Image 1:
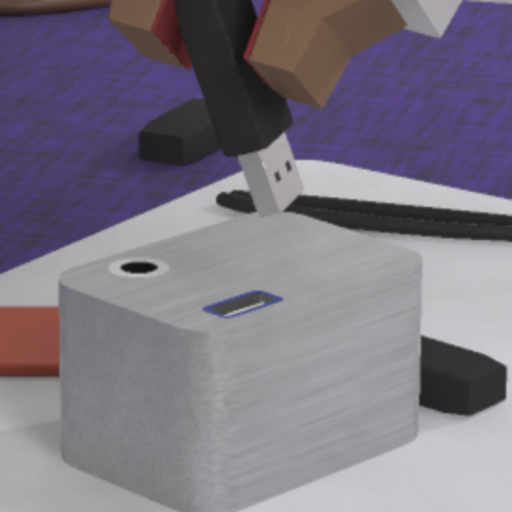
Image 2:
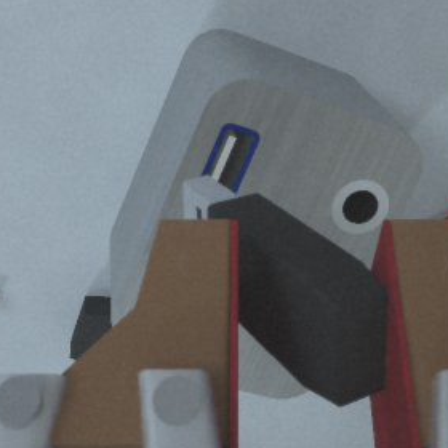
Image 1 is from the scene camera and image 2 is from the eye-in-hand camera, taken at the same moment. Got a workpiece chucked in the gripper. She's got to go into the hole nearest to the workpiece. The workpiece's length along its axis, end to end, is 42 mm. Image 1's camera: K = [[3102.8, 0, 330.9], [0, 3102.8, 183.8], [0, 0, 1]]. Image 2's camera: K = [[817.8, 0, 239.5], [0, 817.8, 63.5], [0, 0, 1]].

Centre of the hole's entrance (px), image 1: (242, 304)
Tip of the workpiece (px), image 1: (282, 203)
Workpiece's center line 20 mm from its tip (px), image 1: (245, 98)
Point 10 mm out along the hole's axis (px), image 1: (242, 251)
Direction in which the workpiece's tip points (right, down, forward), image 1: [0.32, 0.92, 0.23]
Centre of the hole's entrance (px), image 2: (227, 163)
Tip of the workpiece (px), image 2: (196, 213)
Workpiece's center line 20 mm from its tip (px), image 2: (262, 266)
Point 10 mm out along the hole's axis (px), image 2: (236, 187)
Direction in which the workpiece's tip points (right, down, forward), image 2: [-0.48, -0.20, 0.86]
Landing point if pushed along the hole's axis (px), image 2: (183, 161)
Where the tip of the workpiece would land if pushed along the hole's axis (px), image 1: (281, 312)
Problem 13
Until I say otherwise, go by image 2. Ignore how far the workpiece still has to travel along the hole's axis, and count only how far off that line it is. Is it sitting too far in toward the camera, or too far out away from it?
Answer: Too far in toward the camera
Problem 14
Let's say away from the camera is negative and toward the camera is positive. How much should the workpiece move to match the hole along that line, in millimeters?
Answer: -3.1 mm
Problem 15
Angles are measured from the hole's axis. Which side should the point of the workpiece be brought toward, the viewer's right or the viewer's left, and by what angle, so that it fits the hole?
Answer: The viewer's right, 20°
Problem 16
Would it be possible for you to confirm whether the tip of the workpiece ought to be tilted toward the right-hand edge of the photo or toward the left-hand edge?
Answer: It ought to be tilted toward the right-hand edge.
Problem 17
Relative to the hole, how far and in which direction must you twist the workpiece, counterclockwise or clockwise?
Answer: Twist it 23° clockwise.
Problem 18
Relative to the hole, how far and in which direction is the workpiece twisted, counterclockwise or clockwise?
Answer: It's twisted 23° counterclockwise.
